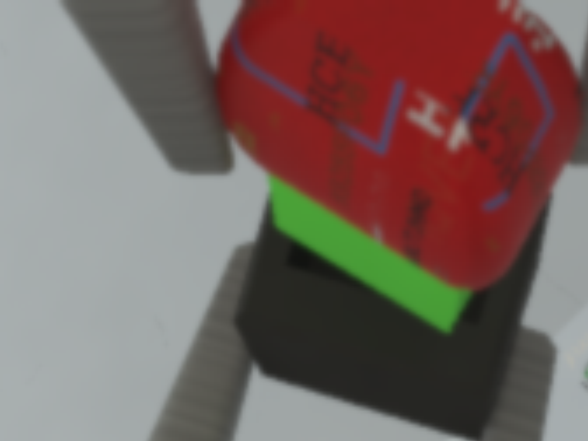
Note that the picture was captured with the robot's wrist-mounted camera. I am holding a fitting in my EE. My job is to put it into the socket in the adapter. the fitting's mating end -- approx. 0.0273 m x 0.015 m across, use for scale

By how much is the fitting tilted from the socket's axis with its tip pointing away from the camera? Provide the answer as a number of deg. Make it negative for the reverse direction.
2
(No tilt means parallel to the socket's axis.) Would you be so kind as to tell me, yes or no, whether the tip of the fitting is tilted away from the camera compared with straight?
Yes
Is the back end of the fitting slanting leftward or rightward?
It slants rightward.
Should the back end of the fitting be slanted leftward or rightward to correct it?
It should be slanted leftward.
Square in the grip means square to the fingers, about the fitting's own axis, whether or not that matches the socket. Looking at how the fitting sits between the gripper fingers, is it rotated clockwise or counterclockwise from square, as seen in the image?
Clockwise
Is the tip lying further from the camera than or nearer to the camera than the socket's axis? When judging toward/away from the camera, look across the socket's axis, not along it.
nearer
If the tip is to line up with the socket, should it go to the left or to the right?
right
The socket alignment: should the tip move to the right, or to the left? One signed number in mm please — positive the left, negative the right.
-1
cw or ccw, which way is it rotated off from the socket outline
cw
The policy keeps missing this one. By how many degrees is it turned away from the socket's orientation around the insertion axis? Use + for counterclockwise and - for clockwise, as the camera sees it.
-12°
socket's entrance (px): (399, 235)
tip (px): (389, 234)
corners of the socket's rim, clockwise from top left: (320, 144), (515, 205), (478, 325), (285, 265)
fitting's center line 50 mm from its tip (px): (406, 15)
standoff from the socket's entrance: 10 mm
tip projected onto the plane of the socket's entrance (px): (393, 263)
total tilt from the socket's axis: 5°
